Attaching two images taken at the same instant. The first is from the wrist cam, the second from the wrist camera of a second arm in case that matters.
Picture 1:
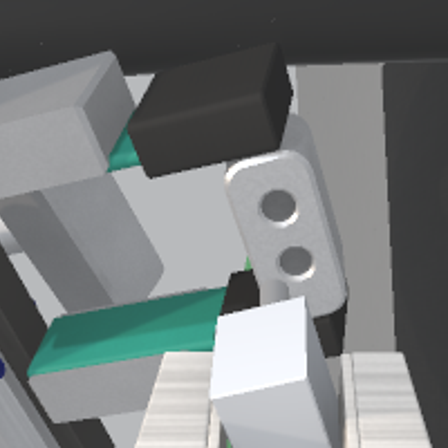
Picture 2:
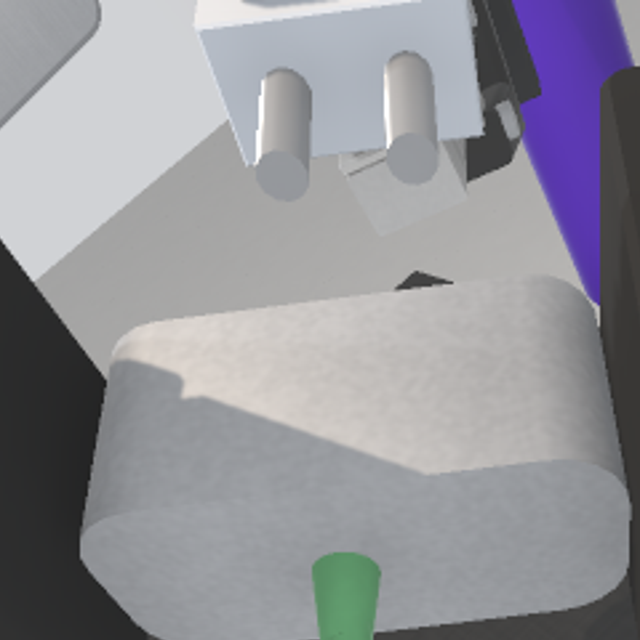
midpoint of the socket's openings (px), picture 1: [287, 236]
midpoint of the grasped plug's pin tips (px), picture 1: [285, 321]
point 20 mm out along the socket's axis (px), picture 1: [287, 296]
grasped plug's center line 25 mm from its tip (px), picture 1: [284, 423]
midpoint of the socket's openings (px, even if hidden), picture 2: [347, 387]
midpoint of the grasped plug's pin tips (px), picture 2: [347, 168]
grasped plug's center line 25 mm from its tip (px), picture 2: [348, 20]
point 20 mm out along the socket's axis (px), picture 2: [348, 223]
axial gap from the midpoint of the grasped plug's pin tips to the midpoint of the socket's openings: 27.3 mm
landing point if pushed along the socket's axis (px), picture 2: [346, 383]
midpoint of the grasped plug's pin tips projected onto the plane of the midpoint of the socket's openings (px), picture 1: [285, 237]
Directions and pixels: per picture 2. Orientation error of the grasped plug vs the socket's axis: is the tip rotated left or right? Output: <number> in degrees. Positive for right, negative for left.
0
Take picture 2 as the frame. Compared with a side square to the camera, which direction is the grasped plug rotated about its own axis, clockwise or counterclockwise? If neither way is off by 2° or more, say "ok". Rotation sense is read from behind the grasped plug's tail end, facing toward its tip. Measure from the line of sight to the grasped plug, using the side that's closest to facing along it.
clockwise
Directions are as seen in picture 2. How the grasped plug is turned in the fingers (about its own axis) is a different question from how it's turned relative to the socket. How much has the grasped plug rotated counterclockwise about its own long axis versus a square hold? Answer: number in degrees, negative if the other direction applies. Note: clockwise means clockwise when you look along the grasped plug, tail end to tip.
16
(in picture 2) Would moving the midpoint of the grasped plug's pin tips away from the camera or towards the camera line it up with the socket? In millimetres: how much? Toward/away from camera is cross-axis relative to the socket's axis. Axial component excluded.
away, 0.4 mm
